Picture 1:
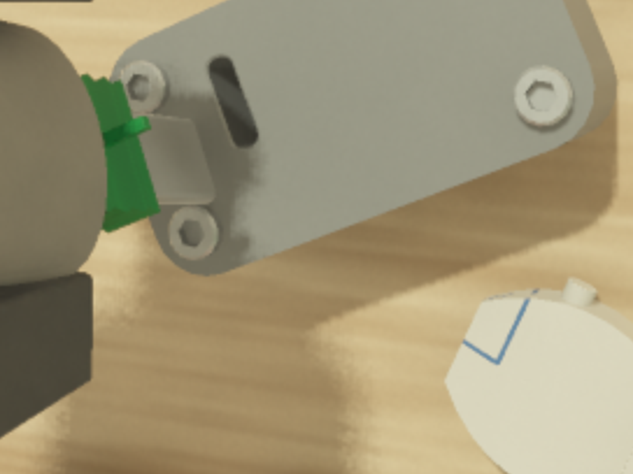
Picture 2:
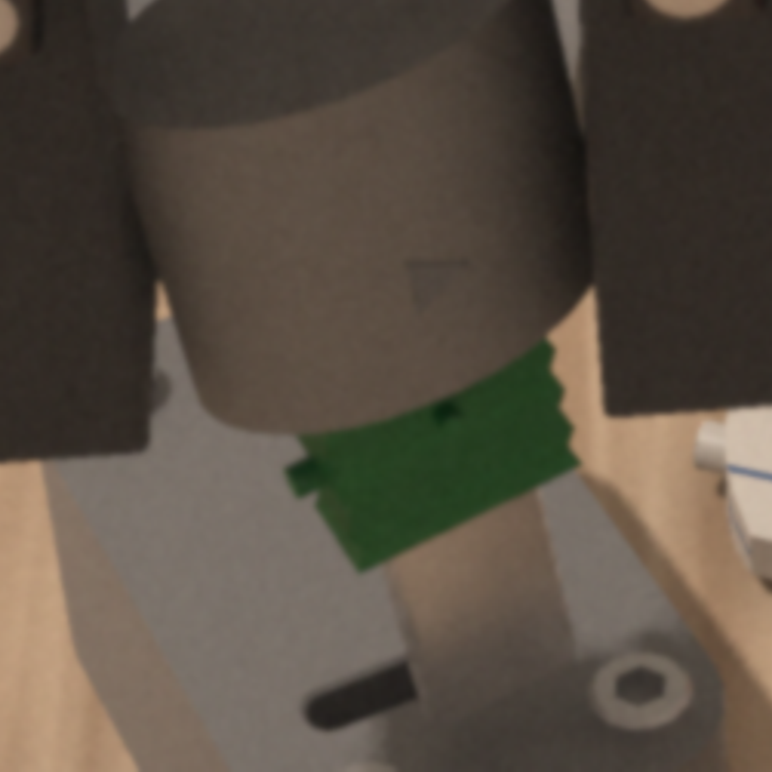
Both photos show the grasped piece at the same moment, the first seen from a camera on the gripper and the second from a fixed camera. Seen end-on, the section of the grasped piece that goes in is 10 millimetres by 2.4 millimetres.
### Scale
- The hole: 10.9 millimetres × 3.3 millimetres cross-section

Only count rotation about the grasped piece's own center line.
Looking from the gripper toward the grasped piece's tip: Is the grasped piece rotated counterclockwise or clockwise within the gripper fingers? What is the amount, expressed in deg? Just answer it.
counterclockwise, 23.5 deg

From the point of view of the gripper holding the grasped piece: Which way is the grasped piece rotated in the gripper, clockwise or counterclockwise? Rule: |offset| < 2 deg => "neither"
counterclockwise

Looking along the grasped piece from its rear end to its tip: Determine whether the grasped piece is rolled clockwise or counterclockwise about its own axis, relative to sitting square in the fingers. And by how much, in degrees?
counterclockwise, 23.5 deg

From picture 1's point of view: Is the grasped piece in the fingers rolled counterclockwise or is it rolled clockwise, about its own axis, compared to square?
counterclockwise

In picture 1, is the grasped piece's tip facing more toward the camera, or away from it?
away
